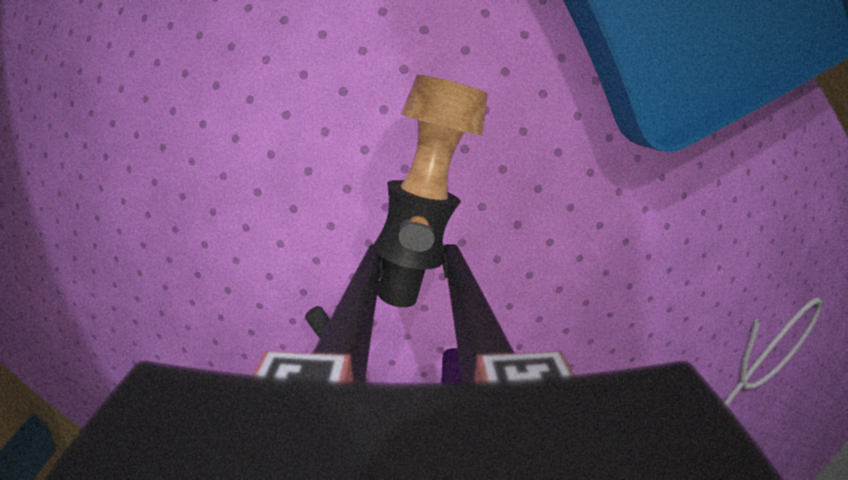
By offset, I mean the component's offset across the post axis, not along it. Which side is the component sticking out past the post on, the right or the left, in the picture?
left
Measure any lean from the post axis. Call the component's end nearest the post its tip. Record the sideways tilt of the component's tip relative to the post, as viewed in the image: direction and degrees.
Left, 13.8°
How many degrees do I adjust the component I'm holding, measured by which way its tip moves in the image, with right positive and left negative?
13.8°
